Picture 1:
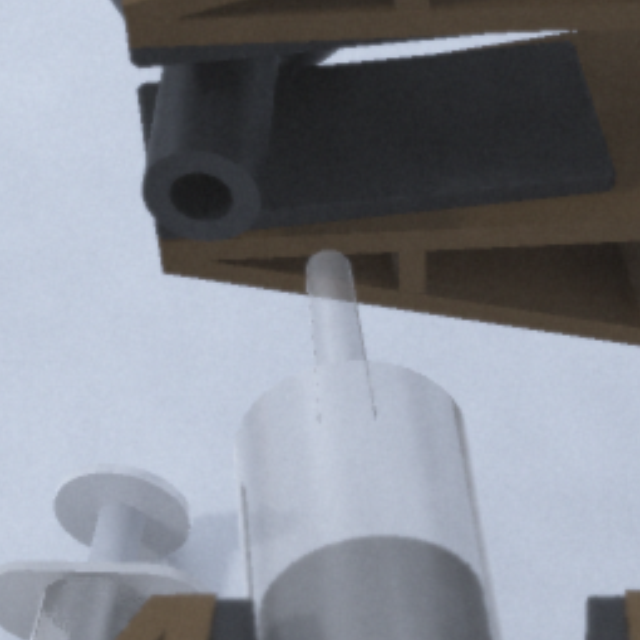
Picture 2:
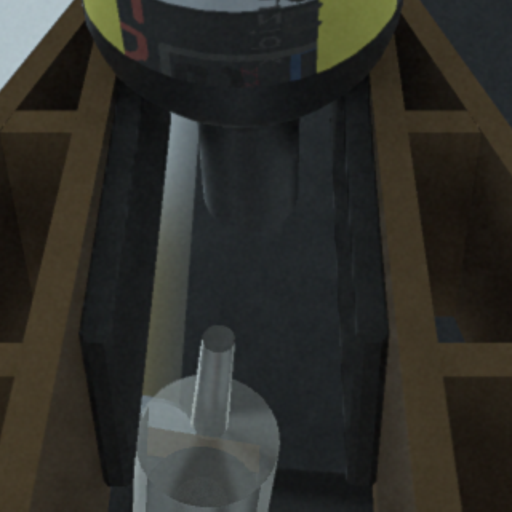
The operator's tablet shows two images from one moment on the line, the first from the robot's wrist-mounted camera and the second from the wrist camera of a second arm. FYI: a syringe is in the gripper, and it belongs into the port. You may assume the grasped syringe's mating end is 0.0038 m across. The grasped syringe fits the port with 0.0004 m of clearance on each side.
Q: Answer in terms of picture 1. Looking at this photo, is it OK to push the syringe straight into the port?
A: No. Swing the syringe's back end 8° left and 7° away from the camera, pivoting on its leading end. Shift the syringe 9.4 mm left and 4.5 mm away from the camera. Then guide it straight in.
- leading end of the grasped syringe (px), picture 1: [328, 268]
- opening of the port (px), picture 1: [201, 197]
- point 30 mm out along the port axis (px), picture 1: [152, 526]
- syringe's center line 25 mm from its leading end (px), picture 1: [362, 535]
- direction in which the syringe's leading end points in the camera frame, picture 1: [-0.13, -0.78, 0.61]
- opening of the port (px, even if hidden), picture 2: [250, 191]
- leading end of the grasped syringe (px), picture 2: [218, 338]
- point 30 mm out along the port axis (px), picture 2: [256, 335]
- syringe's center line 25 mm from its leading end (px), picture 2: [203, 473]
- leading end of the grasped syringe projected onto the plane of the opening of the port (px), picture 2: [214, 290]
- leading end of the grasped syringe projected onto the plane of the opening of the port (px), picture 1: [337, 170]

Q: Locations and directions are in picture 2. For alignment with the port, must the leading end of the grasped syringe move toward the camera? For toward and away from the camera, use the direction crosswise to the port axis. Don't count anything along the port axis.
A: no
